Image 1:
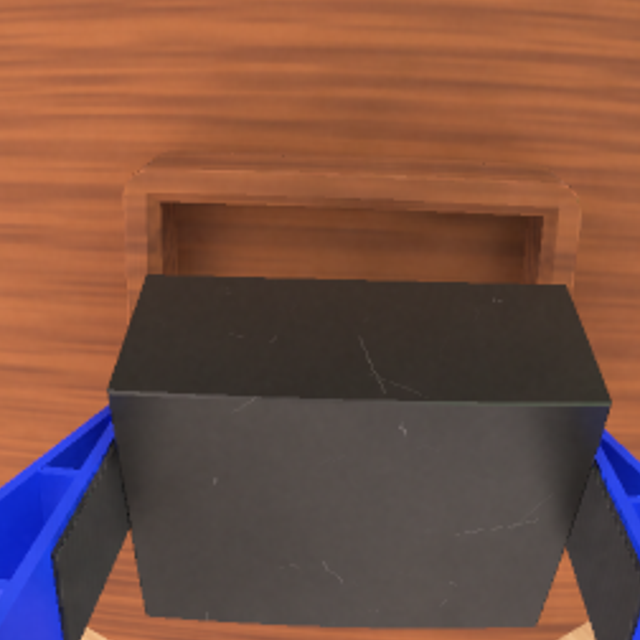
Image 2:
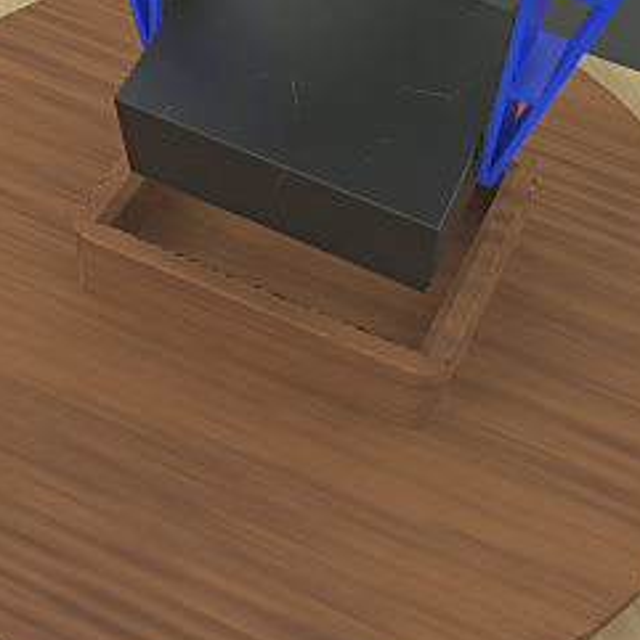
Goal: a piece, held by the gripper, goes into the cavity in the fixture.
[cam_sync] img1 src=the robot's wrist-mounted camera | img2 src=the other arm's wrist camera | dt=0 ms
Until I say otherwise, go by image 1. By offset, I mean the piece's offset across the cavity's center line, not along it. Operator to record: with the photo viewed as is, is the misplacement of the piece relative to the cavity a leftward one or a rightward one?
Rightward

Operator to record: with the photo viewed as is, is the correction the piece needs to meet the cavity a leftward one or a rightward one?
Leftward

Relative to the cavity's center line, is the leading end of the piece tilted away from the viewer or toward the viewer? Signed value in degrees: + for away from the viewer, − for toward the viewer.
-15

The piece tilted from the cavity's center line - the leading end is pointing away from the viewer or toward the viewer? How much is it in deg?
15° toward

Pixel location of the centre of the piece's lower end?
[351, 402]

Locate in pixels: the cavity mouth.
[346, 353]

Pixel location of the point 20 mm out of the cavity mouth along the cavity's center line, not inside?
[343, 406]

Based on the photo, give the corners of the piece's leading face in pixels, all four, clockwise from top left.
[146, 273], [565, 283], [514, 503], [171, 494]

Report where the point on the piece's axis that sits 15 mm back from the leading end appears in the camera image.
[351, 474]

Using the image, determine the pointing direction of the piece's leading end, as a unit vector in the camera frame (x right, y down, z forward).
[0.09, -0.53, 0.84]

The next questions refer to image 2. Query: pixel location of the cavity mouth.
[314, 191]

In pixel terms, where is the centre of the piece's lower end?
[325, 135]

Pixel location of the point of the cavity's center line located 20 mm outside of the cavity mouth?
[323, 118]

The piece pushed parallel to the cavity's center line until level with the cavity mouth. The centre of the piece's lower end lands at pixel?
[318, 196]

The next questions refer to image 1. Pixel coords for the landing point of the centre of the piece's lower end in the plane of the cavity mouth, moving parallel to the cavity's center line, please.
[352, 358]

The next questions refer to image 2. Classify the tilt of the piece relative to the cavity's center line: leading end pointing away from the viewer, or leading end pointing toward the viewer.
Away

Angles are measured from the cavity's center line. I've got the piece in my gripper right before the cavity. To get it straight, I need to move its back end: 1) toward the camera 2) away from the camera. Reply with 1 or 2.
2
